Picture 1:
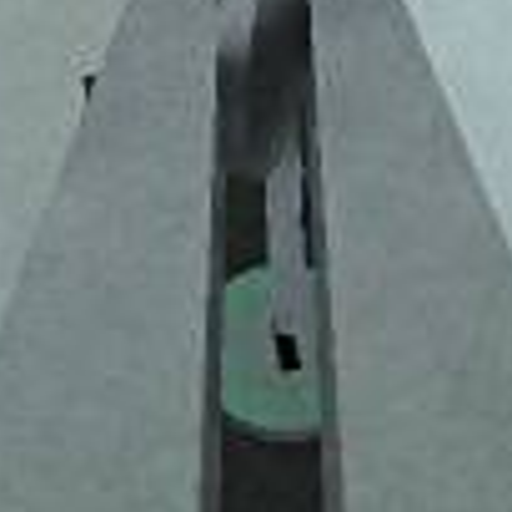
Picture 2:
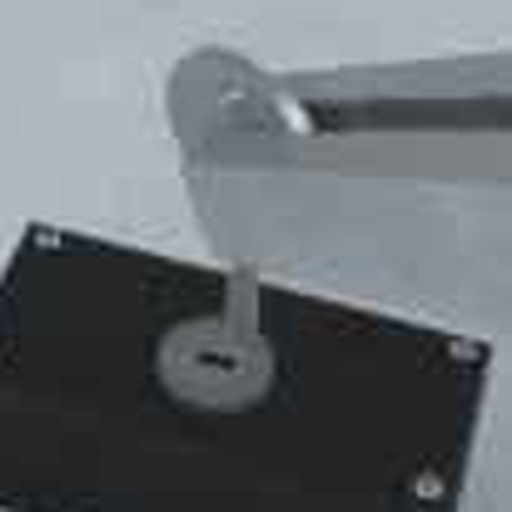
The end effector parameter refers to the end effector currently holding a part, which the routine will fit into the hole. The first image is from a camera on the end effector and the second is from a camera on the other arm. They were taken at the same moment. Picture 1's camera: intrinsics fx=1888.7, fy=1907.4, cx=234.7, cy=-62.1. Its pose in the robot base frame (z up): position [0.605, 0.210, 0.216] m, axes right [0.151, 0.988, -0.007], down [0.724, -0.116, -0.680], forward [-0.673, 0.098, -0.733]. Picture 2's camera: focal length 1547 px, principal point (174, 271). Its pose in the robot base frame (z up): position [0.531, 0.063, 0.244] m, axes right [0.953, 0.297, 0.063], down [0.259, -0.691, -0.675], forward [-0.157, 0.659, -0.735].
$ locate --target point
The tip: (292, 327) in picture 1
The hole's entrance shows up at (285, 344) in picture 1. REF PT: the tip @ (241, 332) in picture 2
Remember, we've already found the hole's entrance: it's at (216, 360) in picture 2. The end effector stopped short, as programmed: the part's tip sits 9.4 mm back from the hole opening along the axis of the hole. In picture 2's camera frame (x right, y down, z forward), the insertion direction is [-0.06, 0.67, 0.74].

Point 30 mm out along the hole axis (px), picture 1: (289, 179)
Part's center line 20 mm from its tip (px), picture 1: (286, 200)
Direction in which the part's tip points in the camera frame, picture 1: [0.05, 0.74, 0.67]
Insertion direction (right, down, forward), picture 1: [0.01, 0.68, 0.73]
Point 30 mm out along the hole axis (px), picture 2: (231, 242)
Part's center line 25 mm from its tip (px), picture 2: (241, 229)
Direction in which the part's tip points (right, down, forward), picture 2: [0.03, 0.68, 0.74]
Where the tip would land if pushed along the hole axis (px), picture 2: (236, 366)
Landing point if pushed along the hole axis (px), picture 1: (290, 374)
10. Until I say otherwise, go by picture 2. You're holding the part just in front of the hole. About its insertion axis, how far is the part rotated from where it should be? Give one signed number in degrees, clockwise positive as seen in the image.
+26°
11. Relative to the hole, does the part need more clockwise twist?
No.
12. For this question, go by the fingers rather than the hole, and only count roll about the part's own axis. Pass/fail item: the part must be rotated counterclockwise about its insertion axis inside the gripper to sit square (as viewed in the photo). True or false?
True
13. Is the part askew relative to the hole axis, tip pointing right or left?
Right
